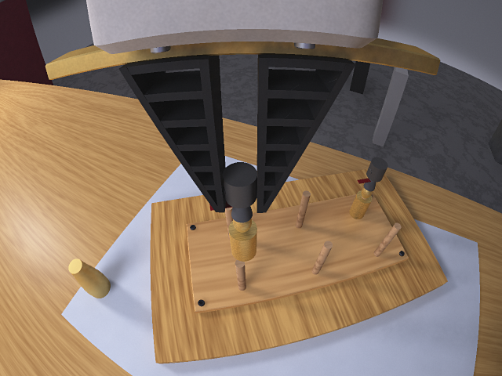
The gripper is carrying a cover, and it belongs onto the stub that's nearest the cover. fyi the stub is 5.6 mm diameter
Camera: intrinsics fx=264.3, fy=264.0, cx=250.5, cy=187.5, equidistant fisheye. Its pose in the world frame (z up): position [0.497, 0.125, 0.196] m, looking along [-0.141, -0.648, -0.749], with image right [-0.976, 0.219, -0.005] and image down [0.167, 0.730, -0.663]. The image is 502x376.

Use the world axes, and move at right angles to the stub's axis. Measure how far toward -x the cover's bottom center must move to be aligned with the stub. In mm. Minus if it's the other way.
-3
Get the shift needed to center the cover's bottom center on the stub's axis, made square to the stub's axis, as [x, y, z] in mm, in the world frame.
[3.4, 3.2, 0.0]
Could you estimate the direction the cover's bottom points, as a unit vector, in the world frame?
[0.00, 0.00, -1.00]
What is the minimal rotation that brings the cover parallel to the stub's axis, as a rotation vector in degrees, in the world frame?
[0, 0, 0]
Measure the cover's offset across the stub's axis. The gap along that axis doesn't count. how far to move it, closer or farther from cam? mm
closer, 4 mm
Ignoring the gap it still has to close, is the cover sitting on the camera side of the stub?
No
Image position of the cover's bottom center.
[244, 250]
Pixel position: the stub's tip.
[239, 263]
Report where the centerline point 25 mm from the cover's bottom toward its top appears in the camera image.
[242, 226]
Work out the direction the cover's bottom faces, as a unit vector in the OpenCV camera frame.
[0.01, 0.66, 0.75]
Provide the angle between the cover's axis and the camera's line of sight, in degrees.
28
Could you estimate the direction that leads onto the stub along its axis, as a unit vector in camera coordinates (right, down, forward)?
[0.01, 0.66, 0.75]
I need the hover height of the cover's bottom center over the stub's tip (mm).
9
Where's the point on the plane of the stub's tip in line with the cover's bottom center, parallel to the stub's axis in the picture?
[244, 257]
